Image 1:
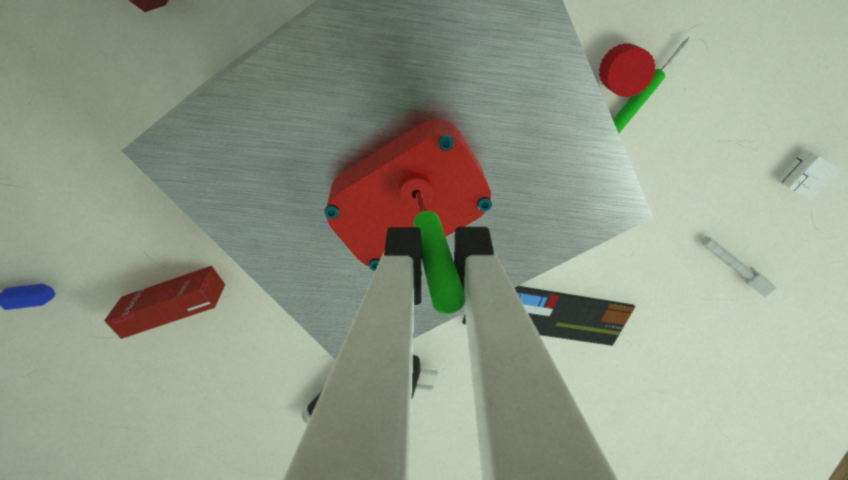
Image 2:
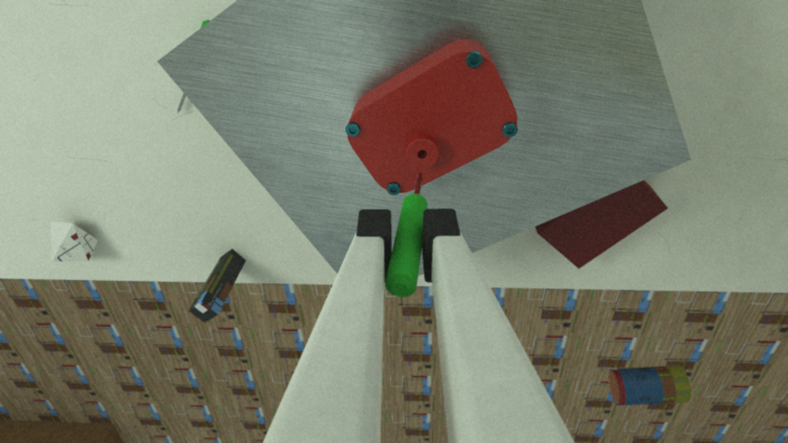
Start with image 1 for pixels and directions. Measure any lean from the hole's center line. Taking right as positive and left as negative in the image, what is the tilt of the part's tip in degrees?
-4.1°
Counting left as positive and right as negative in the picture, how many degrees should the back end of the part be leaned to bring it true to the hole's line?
4.1°
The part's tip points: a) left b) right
a
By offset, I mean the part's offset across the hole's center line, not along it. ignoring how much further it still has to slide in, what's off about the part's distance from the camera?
it's too close
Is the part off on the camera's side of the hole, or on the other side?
the camera's side
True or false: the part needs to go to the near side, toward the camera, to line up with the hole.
False
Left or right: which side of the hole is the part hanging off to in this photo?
right
